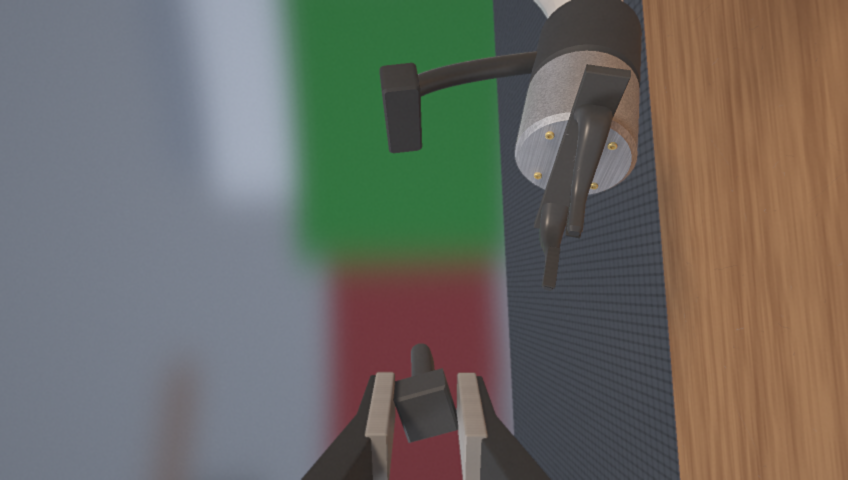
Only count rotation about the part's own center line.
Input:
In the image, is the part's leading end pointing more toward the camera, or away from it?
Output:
Away
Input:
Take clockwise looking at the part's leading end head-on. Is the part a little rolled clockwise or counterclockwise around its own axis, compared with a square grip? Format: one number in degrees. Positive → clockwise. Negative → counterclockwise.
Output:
16.2
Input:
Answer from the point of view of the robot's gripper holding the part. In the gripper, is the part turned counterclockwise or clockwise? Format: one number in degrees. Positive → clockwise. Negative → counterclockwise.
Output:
-16.2
